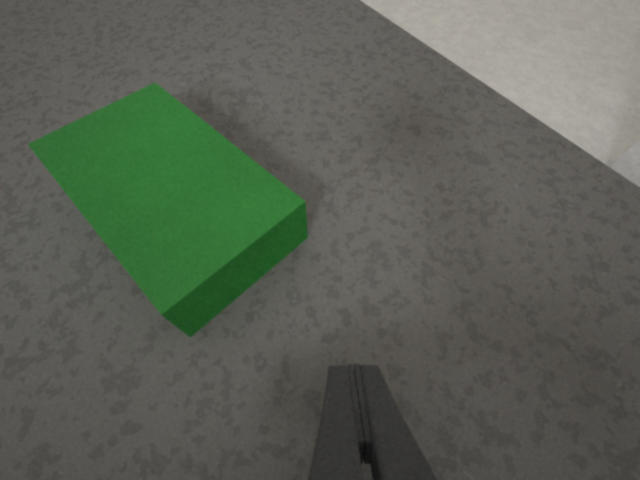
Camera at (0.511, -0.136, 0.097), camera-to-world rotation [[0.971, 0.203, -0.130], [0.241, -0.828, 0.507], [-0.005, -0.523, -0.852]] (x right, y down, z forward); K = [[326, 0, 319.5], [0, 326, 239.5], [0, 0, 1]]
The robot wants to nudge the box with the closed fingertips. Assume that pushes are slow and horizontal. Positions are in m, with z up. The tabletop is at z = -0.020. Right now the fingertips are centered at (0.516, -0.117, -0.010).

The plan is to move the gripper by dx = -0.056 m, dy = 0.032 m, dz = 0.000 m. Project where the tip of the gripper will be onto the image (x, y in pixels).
(224, 248)

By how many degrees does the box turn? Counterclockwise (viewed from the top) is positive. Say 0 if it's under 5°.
0

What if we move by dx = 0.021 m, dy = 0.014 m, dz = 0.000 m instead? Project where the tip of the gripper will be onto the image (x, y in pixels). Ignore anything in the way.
(424, 345)
